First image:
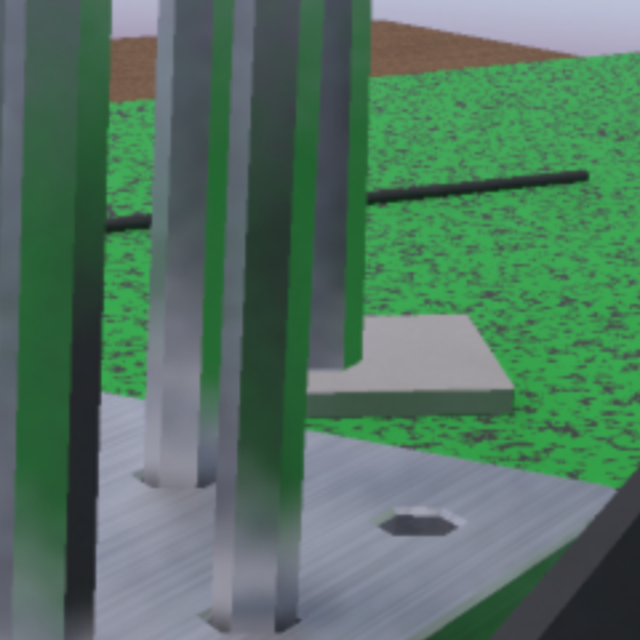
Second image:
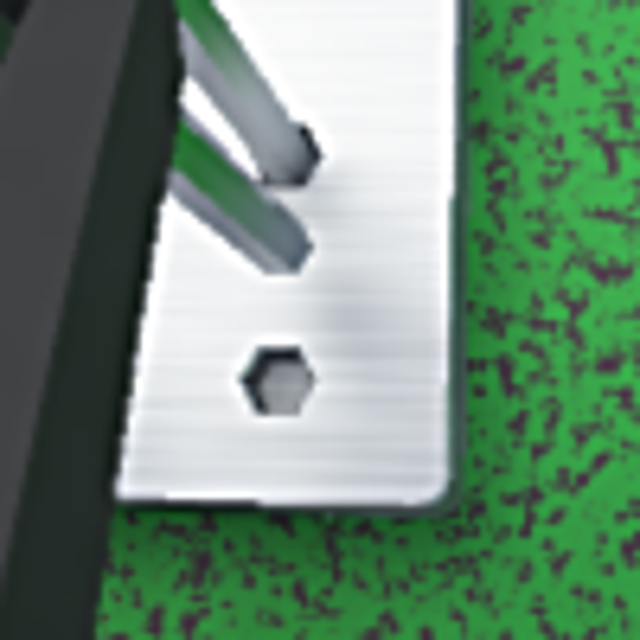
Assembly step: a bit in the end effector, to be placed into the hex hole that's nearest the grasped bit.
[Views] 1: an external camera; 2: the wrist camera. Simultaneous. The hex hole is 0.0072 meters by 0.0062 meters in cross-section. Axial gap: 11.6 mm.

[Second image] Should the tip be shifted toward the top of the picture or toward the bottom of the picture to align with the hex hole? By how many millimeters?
down, 11.2 mm
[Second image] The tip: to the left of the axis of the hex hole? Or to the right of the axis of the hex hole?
right
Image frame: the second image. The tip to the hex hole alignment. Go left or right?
left
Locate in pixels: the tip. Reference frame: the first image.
(325, 363)
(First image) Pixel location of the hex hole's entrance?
(418, 521)
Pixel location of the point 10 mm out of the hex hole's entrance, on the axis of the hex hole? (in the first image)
(424, 409)
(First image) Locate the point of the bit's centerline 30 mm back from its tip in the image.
(333, 25)
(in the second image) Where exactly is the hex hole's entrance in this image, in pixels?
(276, 380)
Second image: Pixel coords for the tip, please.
(283, 248)
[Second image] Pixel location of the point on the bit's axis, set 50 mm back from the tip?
(120, 99)
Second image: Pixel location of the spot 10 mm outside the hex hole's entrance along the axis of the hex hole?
(256, 366)
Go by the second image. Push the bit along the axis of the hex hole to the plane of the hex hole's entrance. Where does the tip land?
(305, 272)
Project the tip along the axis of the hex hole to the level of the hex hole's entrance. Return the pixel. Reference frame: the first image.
(319, 490)
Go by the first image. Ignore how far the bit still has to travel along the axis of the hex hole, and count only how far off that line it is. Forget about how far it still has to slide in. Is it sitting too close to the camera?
No
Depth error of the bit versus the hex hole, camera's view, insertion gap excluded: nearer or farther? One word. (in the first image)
farther
